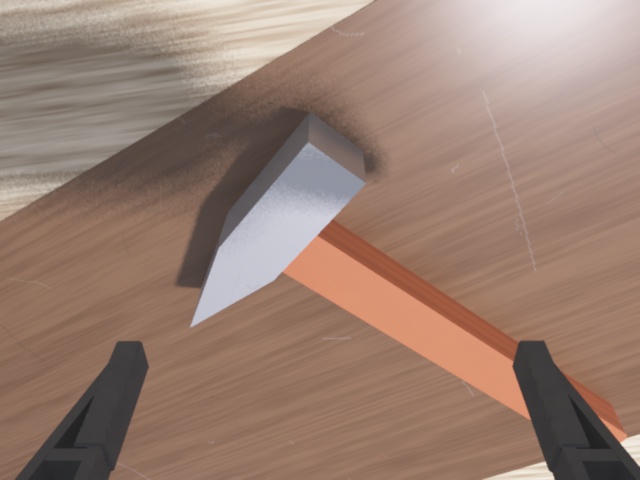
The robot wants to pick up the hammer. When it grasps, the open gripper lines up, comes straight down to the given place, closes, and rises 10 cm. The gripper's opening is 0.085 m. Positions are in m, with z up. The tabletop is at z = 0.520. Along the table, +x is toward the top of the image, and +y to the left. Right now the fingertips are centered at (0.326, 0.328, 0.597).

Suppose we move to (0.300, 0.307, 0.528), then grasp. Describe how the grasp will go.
A finger hits the hammer on the way in.
